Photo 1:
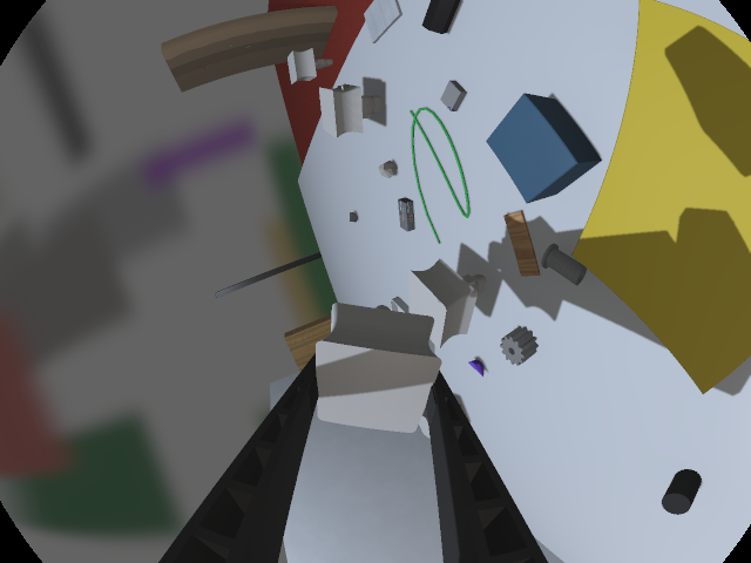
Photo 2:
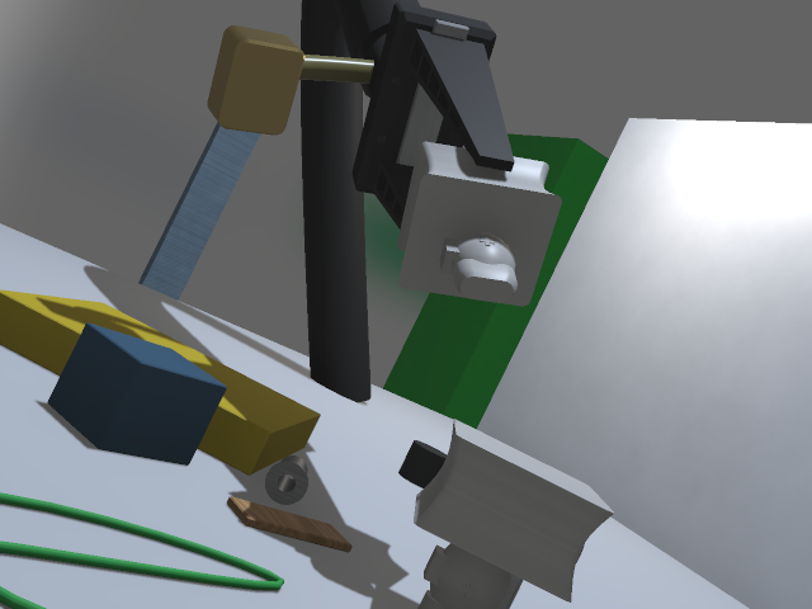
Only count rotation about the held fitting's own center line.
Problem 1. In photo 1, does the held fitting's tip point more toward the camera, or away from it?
Away
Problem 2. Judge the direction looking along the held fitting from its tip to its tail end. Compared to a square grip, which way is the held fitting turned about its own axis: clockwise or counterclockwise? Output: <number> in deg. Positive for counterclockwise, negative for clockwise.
4
